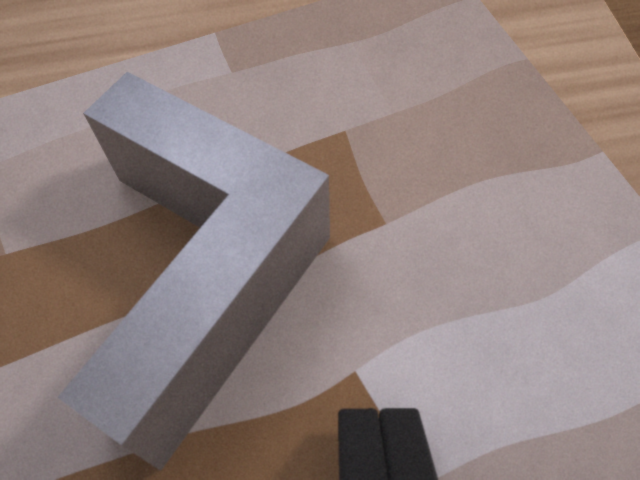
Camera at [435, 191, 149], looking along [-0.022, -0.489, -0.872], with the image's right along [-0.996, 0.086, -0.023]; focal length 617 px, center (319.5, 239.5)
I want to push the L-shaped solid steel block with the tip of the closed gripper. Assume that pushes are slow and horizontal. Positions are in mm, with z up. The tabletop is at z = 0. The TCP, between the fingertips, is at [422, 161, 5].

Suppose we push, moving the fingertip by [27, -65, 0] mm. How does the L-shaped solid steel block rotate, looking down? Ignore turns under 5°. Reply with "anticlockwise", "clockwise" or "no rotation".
anticlockwise
